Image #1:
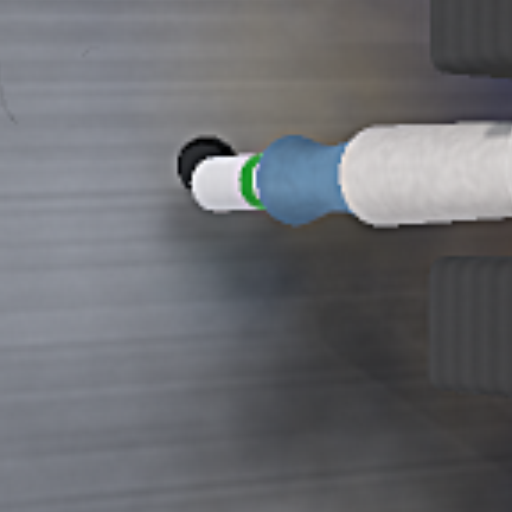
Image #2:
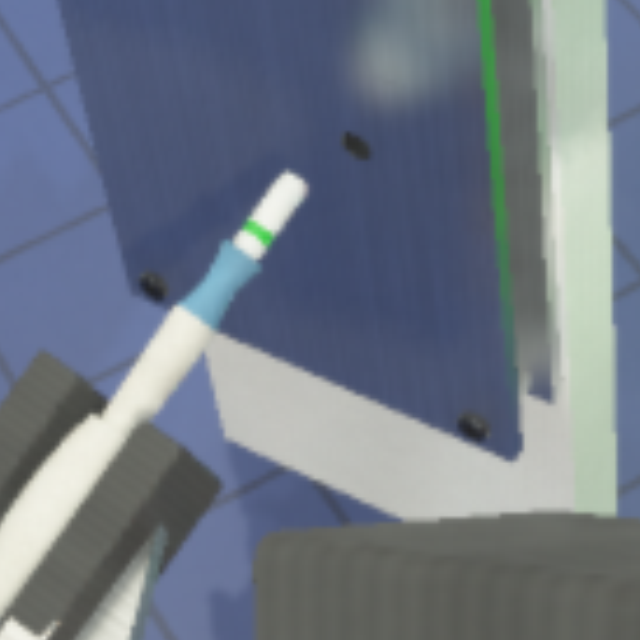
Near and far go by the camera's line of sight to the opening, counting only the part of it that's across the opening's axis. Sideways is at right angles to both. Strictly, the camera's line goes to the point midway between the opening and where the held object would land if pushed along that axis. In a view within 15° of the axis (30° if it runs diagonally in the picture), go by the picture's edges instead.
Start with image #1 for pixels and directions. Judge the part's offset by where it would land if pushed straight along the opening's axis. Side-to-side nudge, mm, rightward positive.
1.0 mm
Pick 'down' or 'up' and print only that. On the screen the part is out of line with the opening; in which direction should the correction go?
up
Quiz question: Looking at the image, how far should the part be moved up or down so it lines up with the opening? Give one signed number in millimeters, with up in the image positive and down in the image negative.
+2.9 mm
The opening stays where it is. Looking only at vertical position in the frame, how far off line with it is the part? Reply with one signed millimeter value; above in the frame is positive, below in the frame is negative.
-2.9 mm
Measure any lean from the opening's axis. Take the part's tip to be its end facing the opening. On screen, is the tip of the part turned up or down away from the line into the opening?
up
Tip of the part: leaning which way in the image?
Left
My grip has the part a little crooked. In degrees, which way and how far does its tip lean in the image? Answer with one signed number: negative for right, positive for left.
21°
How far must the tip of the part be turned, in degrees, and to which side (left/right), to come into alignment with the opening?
21 degrees, right
